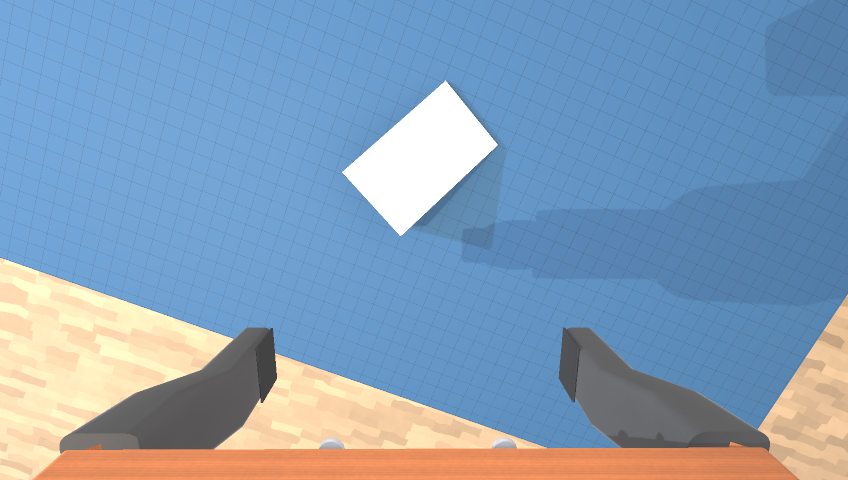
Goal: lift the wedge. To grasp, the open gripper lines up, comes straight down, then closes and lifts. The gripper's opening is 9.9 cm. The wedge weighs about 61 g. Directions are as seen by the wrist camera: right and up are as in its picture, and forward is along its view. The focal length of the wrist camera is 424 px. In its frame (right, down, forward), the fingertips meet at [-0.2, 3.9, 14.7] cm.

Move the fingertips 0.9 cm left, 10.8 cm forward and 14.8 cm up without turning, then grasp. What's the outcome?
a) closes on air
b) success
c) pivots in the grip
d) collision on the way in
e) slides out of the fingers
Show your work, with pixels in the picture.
Open fingertips: [322, 58] and [487, 59]
Their height above the table: 0.9 cm
Way in: clear.
Between the pads: nothing. They close 1.6 cm to the side of it.
Answer: a

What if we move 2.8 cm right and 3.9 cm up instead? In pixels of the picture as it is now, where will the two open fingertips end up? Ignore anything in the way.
[356, 241] and [641, 242]

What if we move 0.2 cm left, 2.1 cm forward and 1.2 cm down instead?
[289, 369] and [539, 368]

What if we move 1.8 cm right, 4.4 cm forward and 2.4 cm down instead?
[350, 379] and [569, 379]

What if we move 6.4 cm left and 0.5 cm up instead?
[90, 338] and [377, 338]
